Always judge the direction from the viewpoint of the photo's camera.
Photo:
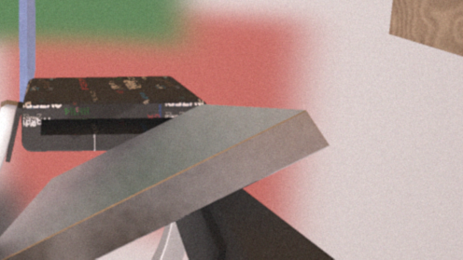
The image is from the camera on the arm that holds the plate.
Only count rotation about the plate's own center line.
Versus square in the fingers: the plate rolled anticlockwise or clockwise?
Anticlockwise
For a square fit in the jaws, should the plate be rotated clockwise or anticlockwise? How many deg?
25 degrees clockwise
